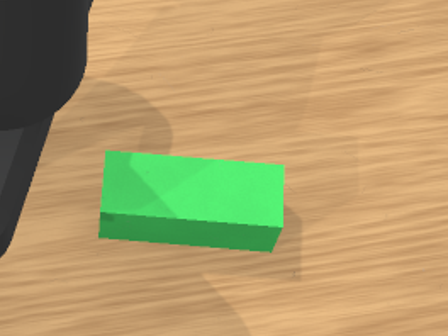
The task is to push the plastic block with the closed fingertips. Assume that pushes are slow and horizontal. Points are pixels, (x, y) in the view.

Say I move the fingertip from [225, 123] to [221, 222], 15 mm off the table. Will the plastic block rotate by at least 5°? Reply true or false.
true
